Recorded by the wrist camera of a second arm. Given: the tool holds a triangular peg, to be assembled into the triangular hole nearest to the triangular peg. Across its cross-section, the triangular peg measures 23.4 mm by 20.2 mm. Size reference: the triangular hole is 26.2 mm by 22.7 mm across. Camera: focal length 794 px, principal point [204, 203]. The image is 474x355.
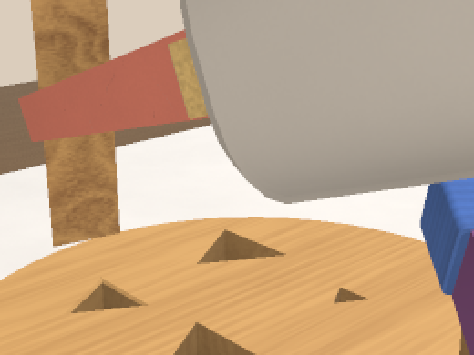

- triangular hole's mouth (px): [105, 298]
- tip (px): [80, 233]
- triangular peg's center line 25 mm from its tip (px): [75, 163]
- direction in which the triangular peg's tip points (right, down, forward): [0.02, 0.93, 0.36]
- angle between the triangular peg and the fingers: 72°
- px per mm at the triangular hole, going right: 2.8
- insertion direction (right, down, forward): [0.02, 0.94, 0.35]
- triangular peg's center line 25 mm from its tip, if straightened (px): [75, 162]
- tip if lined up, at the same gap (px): [100, 228]
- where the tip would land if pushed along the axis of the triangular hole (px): [86, 303]

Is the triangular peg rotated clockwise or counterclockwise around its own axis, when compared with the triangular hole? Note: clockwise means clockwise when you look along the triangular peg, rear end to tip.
counterclockwise

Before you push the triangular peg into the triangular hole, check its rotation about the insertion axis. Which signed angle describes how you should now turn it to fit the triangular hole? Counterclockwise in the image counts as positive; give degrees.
-16°

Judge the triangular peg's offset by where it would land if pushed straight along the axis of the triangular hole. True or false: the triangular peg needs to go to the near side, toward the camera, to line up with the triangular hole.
False

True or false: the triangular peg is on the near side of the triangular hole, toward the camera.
True
